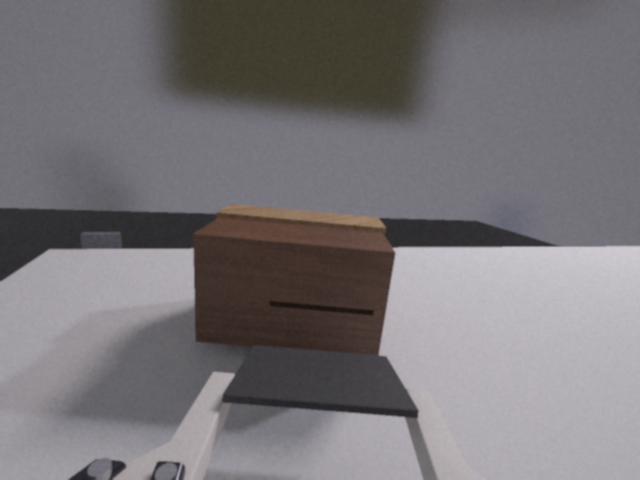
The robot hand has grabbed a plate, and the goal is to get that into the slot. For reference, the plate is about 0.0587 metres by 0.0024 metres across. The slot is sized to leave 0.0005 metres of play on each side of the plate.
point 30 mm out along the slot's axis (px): x=320, y=337

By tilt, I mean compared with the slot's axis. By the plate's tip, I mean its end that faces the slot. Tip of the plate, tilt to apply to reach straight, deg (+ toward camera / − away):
16°

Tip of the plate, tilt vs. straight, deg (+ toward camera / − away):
-16°
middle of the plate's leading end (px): x=319, y=353
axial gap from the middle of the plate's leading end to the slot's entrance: 43.1 mm

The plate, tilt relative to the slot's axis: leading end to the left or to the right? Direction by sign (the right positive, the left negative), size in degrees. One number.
-1
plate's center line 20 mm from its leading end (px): x=319, y=371
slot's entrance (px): x=321, y=308

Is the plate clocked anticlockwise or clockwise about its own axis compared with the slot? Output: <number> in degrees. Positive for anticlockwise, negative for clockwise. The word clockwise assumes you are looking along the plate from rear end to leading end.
1
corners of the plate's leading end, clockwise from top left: x=253, y=345, x=386, y=355, x=385, y=361, x=253, y=350
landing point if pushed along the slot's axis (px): x=321, y=307
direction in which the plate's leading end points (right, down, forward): [0.00, -0.01, 1.00]
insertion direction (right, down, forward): [0.02, -0.28, 0.96]
